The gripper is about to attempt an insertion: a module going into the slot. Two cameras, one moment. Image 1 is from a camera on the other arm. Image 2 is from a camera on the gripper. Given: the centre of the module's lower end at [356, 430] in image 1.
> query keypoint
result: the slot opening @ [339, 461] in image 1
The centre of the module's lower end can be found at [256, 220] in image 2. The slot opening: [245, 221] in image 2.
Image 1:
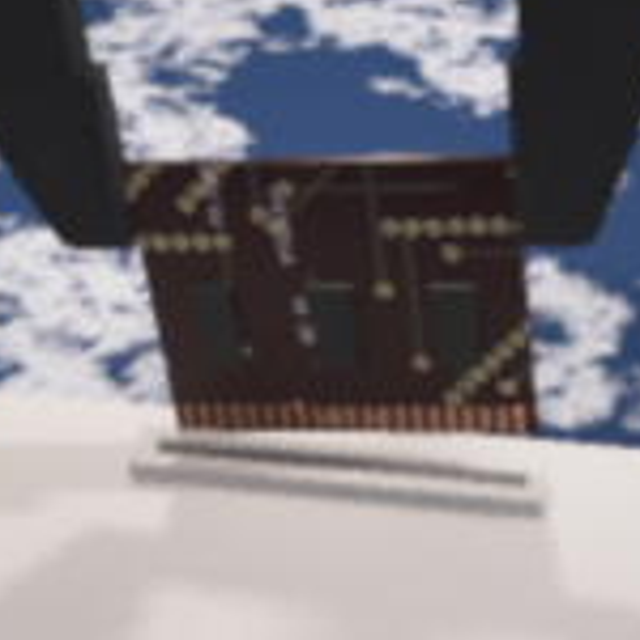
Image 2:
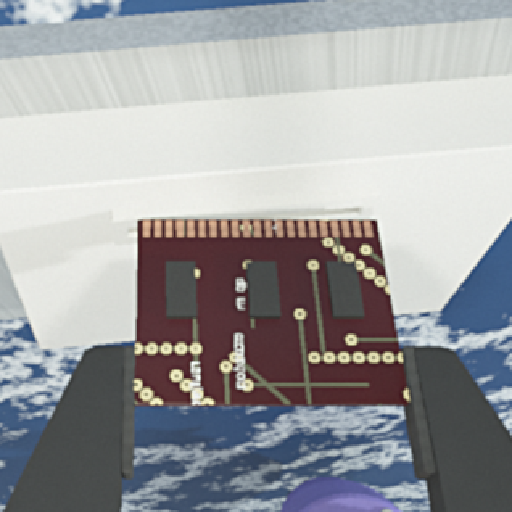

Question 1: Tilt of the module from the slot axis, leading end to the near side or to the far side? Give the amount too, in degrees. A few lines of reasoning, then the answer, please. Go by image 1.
If it were straight, the module would be seen about 54° from end-on
It's seen about 55° from end-on
Its rear end leans 55 - 54 = 1° to the far side, so its leading end points to the near side
=> near side, 1°
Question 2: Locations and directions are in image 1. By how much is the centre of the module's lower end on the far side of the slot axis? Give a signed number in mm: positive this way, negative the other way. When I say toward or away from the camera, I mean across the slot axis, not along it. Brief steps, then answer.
Image 1: leading end at [356, 430], slot at [339, 461]
Image 2: leading end at [256, 220], slot at [245, 221]
Let g be the gap along the axis, d the offset away from image 1's camera, and s the offset to the right in image 1
s ≈ 2.0 mm
In image 1 it looks 3.7 mm out along the axis: 0.8 g + 0.6 d = 3.7
In image 2 it looks 0.3 mm out along the axis: 0.82 g - 0.57 d + 0.01 s = 0.3
Solving: g = 2.4 mm, d = 3.0 mm
=> 3.0
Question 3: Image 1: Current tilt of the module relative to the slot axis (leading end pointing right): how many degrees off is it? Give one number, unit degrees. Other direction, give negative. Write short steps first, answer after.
Leading end at [356, 430]
30 mm back along its center line: [322, 207]
If it were straight, that would be at [349, 208]
The difference has a component of 27.7 px left
At about 9.14 px/mm, that's 27.7 / 9.14 = 3.0 mm
Its rear end leans asin(3.0 / 30) = 6° that way, so its leading end points right
=> 6
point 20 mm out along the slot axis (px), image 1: [334, 319]
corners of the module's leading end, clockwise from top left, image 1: [184, 424], [537, 428], [535, 436], [180, 431]
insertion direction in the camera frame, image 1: [0.02, 0.75, 0.67]
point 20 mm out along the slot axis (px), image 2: [263, 314]
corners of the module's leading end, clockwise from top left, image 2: [138, 218], [375, 218], [373, 223], [139, 223]
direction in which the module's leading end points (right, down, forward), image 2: [0.00, -0.89, 0.45]
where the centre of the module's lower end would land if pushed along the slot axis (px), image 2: [254, 210]
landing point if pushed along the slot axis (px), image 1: [356, 446]
